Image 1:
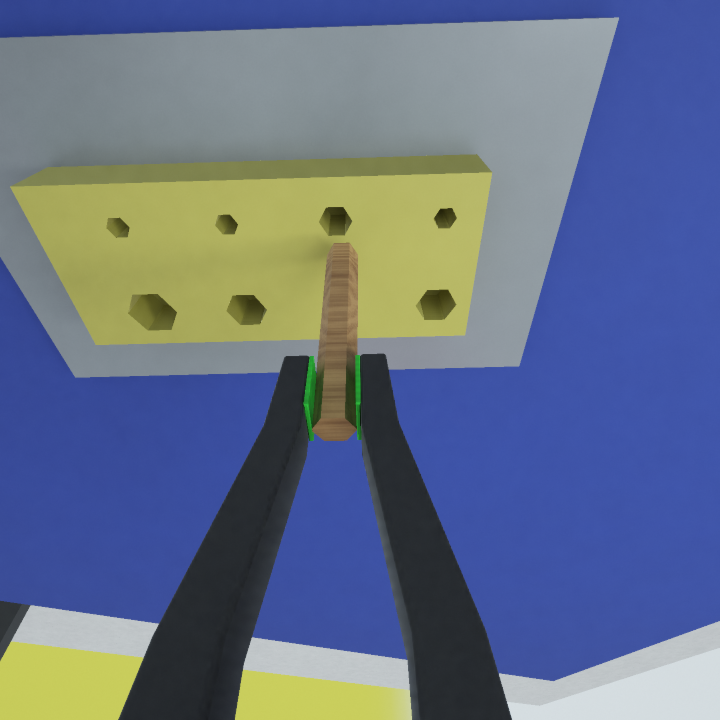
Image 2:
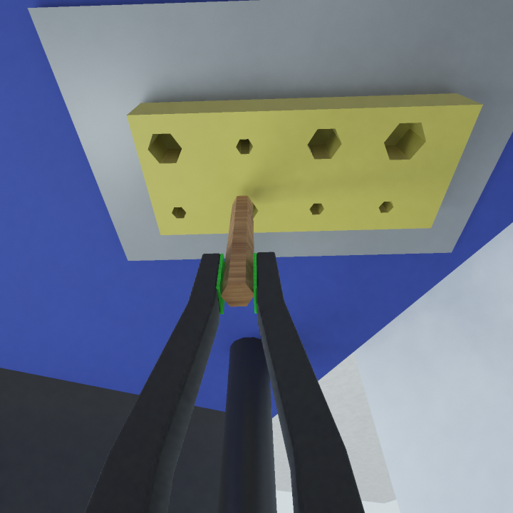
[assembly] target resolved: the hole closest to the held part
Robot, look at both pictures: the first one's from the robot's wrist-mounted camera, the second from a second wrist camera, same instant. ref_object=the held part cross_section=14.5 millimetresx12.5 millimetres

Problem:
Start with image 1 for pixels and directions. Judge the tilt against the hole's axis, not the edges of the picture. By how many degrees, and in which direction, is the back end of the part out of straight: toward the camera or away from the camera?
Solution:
7°, away from the camera
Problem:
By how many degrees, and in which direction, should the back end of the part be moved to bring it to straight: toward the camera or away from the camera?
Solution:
7°, toward the camera
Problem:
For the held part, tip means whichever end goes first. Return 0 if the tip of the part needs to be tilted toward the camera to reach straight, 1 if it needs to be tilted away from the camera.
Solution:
1
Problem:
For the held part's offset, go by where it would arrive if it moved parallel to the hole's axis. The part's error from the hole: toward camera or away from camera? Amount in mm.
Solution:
Away from camera, 11.4 mm.
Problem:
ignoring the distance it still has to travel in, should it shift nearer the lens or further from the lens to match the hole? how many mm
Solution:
nearer the lens, 11.4 mm
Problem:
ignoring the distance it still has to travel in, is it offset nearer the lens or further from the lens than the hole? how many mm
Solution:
further from the lens, 11.4 mm
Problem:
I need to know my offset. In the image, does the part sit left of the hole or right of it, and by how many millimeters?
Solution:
Right of it, 4.3 mm
